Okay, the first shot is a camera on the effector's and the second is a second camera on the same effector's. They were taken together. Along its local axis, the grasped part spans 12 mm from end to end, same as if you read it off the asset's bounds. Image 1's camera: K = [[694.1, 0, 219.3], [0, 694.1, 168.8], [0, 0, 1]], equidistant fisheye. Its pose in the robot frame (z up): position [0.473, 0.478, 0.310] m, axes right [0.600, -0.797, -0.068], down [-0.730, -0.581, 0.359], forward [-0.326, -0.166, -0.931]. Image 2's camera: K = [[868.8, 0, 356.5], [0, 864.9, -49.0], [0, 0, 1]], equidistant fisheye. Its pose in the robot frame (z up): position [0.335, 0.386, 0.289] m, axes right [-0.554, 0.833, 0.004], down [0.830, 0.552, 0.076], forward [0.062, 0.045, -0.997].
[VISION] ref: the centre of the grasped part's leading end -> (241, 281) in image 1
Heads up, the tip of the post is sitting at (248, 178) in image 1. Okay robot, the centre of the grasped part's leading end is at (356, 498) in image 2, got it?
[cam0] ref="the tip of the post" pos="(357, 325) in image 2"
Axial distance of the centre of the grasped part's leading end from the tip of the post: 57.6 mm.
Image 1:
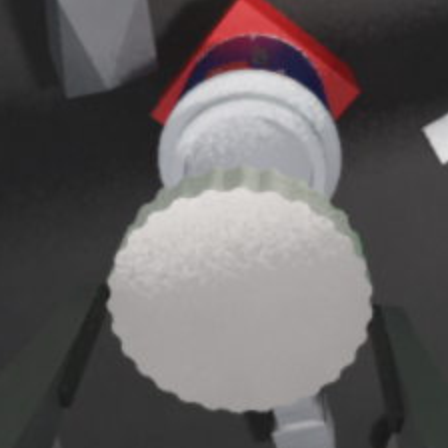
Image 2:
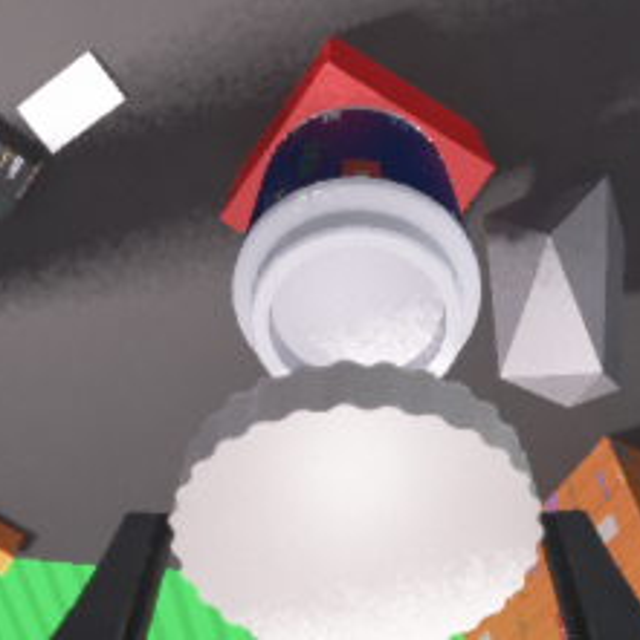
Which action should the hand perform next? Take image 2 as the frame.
It's lined up and straight, so push it straight on.
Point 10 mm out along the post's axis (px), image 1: (247, 192)
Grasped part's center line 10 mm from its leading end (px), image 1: (239, 307)
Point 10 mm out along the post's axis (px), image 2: (357, 349)
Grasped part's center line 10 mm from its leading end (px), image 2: (356, 541)
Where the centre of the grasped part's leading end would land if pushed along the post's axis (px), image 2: (355, 324)
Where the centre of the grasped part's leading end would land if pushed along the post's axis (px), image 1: (249, 179)
